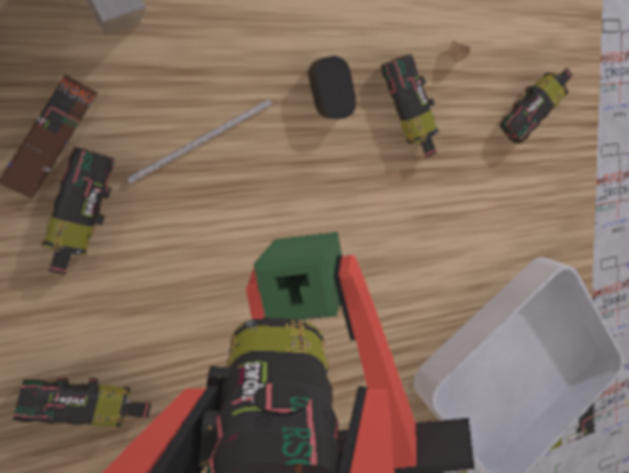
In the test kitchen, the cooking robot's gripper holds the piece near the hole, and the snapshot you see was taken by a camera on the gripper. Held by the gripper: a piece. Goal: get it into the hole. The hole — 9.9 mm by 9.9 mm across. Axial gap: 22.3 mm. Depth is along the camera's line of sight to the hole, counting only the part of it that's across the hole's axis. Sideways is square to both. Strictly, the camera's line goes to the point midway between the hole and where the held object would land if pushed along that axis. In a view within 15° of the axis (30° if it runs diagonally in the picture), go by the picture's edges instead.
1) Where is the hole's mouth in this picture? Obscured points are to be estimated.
x=294, y=290
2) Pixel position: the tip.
x=277, y=331
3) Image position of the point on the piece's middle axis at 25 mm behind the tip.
x=277, y=374
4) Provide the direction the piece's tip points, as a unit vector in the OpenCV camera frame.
[-0.21, -0.24, 0.95]
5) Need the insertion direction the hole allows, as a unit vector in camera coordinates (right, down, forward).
[0.03, -0.28, 0.96]
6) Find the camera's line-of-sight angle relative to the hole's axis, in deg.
25
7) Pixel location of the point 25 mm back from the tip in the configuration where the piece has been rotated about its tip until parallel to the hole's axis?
x=251, y=378
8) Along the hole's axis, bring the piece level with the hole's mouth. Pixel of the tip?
x=294, y=300
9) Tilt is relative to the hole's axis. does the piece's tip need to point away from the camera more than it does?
no
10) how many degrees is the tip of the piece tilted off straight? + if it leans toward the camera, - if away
-9°
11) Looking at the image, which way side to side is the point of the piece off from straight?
Left
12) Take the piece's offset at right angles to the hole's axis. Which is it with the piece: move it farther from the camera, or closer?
Move it closer to the camera, 2.8 mm.
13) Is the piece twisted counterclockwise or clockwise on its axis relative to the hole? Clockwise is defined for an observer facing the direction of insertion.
Clockwise
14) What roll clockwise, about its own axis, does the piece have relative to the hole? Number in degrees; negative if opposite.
17
